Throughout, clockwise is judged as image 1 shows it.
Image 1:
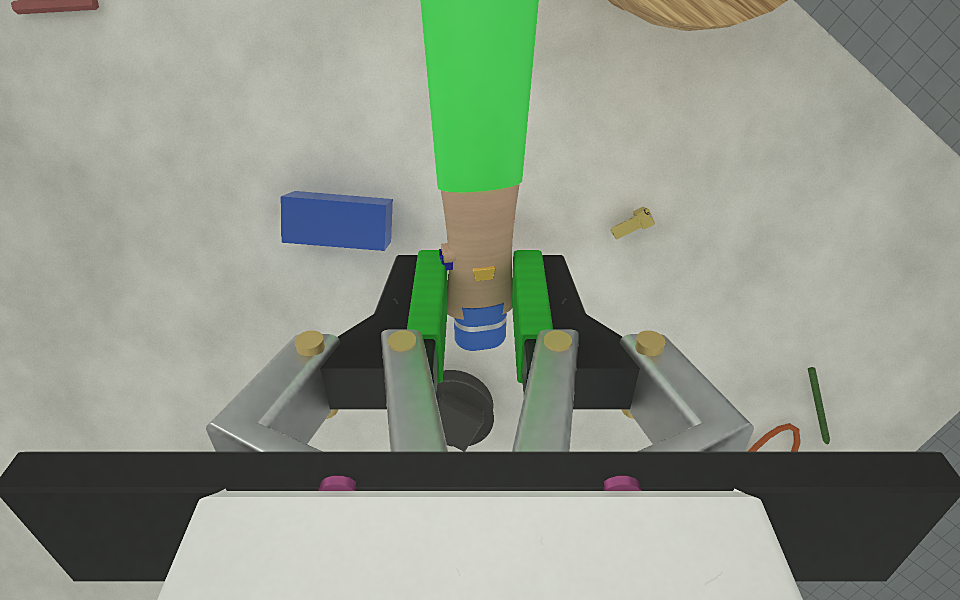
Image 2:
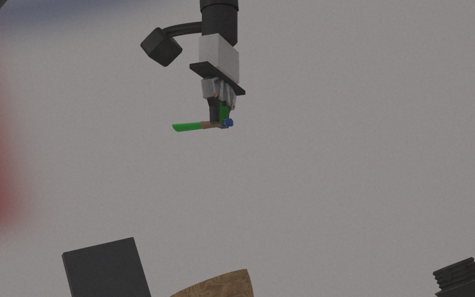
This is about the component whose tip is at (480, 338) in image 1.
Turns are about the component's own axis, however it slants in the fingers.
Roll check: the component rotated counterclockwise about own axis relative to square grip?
Yes
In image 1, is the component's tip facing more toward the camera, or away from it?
Away
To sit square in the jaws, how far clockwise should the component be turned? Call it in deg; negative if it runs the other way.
12
